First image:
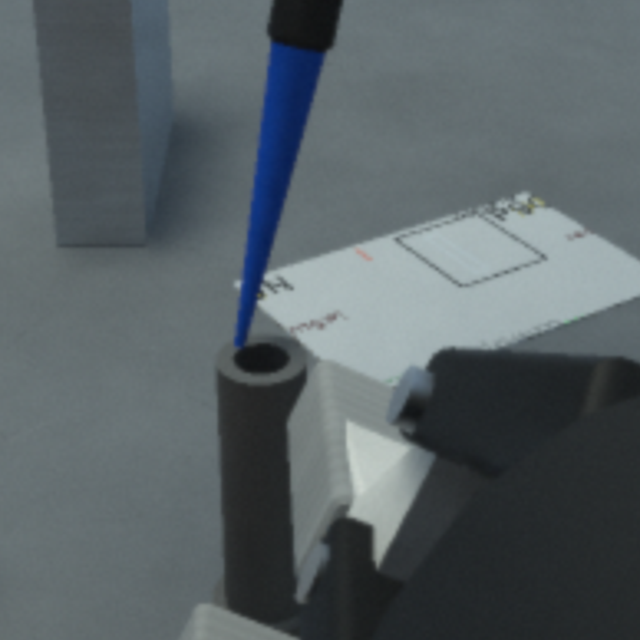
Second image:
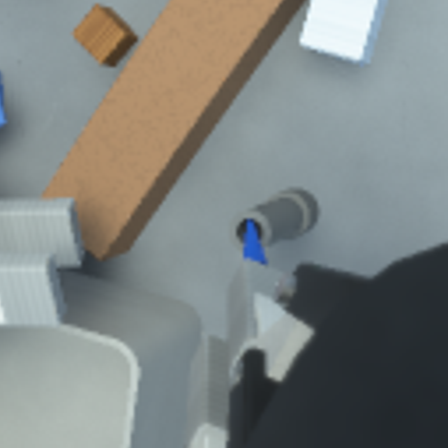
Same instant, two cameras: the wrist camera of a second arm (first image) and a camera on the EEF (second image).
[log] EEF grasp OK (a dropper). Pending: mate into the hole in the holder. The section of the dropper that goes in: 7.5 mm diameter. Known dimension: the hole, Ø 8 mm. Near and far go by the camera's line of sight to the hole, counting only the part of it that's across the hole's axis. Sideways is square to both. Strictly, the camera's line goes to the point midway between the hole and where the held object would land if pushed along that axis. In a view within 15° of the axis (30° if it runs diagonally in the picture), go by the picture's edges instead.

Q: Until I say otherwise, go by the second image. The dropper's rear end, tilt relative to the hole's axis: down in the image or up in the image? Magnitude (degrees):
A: down, 18 degrees
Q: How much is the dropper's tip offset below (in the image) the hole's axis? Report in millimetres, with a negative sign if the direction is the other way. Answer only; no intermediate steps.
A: -2.6
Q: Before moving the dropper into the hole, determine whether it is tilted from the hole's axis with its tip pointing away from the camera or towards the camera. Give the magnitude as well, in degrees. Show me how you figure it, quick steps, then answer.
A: Tip at [250, 222]
20 mm back along its center line: [252, 246]
If it were straight, that would be at [228, 230]
The difference has a component of 14.3 px towards the camera
At about 3.62 px/mm, that's 14.3 / 3.62 = 4.0 mm
Its rear end leans asin(4.0 / 20) = 12° that way, so its tip points away from the camera
Final answer: away, 12 degrees
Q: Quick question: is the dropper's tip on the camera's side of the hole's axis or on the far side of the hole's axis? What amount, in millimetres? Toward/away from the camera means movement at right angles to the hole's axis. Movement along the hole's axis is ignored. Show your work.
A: The second image: tip at [250, 222], hole at [249, 232]
The first image: tip at [239, 346], hole at [261, 358]
Let g be the gap along the axis, d the offset away from the second image's camera, and s the offset downward in the second image
s ≈ -2.6 mm
In the second image it looks -1.3 mm out along the axis: 0.31 g + 0.95 d + 0.02 s = -1.3
In the first image it looks 1.7 mm out along the axis: 0.84 g - 0.51 d + 0.2 s = 1.7
Solving: g = 1.5 mm, d = -1.8 mm
Final answer: camera's side, 1.8 mm
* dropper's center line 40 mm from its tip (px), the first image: [295, 64]
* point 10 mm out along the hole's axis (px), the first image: [260, 297]
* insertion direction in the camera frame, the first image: [-0.01, 0.87, 0.49]
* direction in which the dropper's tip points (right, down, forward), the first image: [-0.20, 0.96, 0.18]
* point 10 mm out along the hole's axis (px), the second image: [239, 236]
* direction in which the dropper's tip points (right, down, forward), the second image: [-0.07, -0.26, 0.96]
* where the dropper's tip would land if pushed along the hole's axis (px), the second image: [251, 221]
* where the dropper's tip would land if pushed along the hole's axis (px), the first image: [239, 356]
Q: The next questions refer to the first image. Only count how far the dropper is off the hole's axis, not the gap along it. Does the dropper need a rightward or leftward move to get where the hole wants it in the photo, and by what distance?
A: Rightward, 3.0 mm
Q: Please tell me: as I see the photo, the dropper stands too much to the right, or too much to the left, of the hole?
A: Too much to the left
